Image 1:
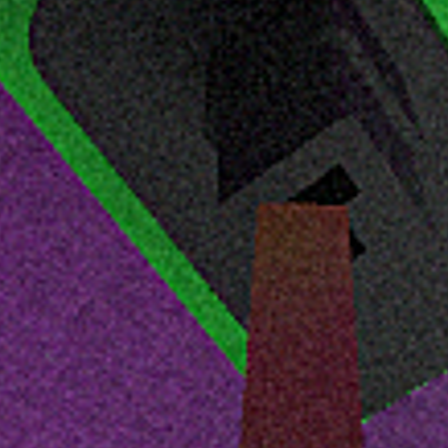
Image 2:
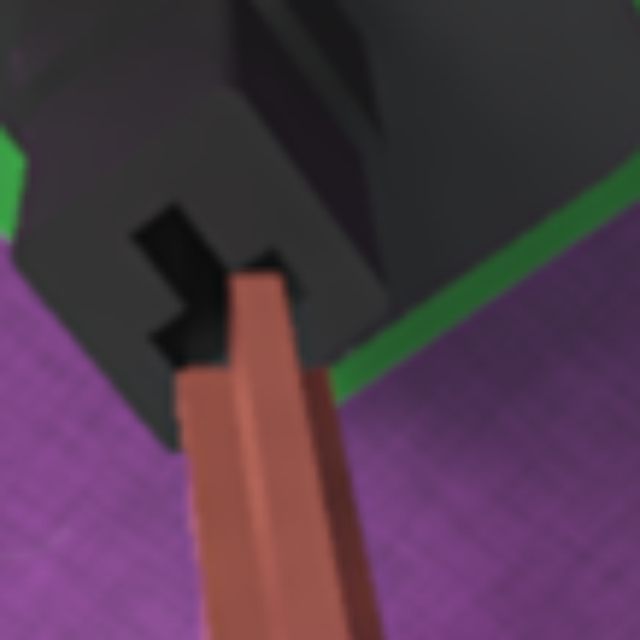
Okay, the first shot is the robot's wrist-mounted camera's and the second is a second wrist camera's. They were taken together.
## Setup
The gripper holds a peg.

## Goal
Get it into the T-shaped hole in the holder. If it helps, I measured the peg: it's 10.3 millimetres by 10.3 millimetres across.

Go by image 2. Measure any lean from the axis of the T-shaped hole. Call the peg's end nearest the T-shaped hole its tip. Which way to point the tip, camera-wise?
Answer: Away from the camera.
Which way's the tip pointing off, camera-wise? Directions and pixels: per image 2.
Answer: Toward the camera.
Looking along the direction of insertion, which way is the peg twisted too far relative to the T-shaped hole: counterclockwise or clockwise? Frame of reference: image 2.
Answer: clockwise
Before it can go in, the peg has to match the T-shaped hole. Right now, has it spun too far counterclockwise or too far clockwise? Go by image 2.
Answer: clockwise
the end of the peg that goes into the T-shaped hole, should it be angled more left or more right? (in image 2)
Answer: right
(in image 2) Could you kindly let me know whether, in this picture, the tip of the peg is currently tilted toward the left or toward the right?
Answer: The tip is tilted toward the left.
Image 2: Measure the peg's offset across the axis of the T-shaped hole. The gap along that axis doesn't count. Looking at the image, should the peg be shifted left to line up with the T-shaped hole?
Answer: Yes
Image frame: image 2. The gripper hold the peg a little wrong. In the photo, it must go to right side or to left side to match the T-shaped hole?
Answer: Left side
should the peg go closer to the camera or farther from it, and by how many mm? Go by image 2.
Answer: closer to the camera, 1.4 mm
